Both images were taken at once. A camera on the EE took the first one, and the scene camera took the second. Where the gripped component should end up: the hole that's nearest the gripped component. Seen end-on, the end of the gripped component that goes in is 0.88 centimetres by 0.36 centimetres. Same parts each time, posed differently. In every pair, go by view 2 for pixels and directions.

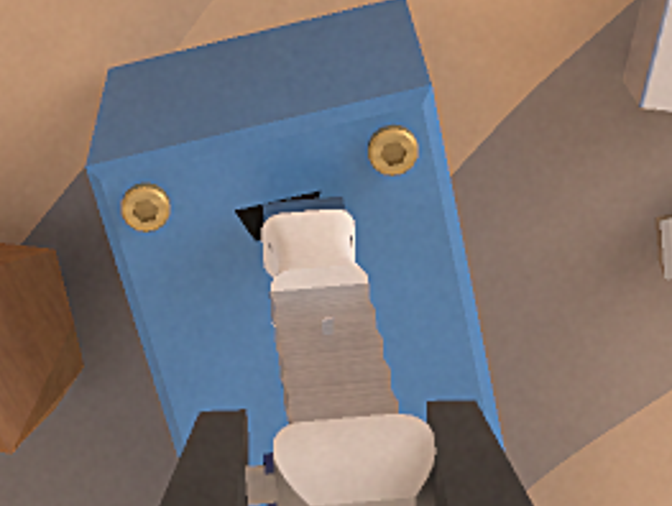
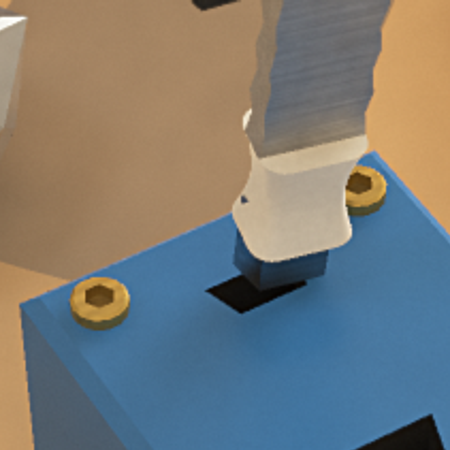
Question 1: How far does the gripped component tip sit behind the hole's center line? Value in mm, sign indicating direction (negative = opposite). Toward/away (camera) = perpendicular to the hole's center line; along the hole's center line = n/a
1.4
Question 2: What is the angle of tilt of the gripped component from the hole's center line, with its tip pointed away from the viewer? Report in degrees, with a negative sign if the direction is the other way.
4
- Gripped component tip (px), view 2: (284,269)

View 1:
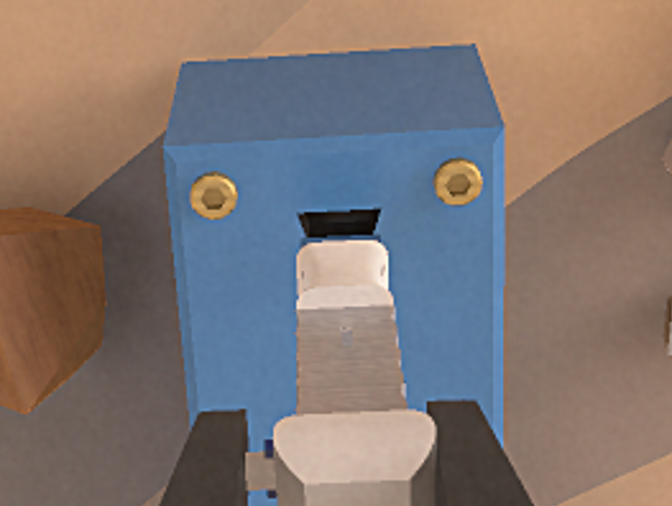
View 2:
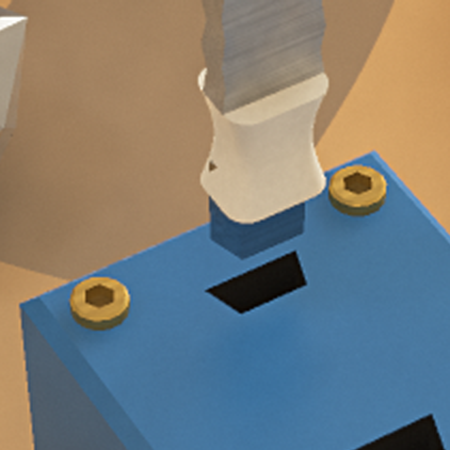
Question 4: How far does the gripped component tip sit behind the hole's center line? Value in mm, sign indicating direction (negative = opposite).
0.0
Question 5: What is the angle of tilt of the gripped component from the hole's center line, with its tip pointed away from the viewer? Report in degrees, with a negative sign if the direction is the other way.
0
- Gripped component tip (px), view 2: (262,235)

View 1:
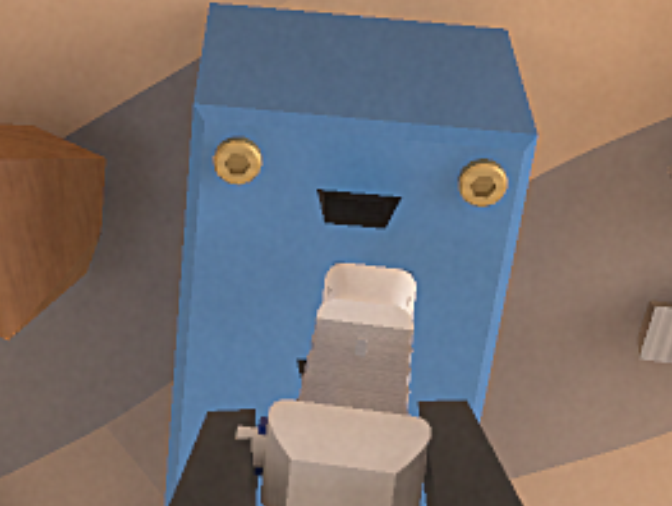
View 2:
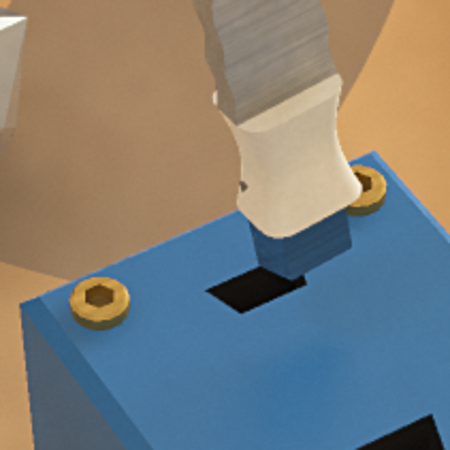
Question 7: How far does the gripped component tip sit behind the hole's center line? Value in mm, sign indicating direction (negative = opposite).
-3.1
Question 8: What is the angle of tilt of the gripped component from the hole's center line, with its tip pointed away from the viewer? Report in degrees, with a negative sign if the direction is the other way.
-5
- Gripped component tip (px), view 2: (311,254)

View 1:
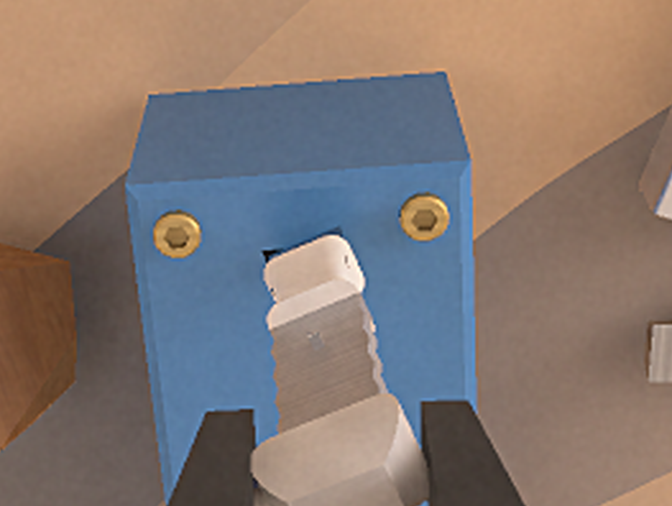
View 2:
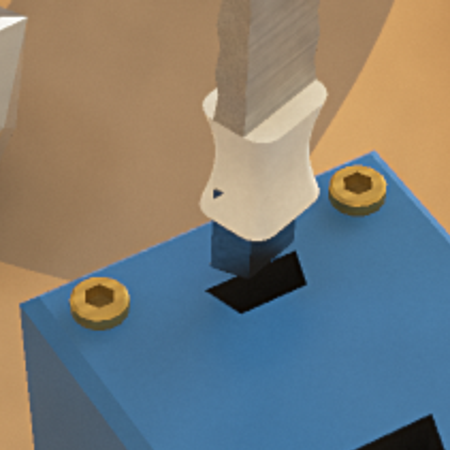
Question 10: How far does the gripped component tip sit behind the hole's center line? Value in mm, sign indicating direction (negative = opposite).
2.2
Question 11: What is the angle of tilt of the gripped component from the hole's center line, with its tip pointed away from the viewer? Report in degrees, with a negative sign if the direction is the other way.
-2
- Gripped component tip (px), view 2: (256,252)

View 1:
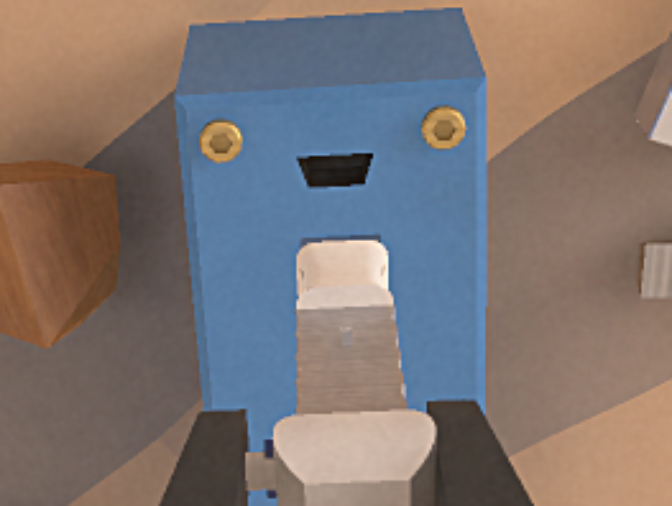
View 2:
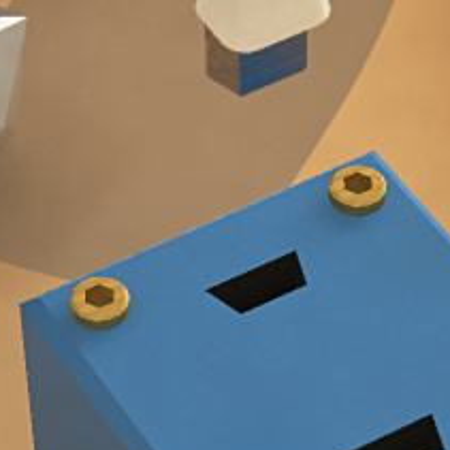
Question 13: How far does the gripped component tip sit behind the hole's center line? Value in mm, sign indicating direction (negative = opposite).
0.2
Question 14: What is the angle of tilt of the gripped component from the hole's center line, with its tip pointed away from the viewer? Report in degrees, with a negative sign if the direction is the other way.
0
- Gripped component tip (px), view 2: (262,71)
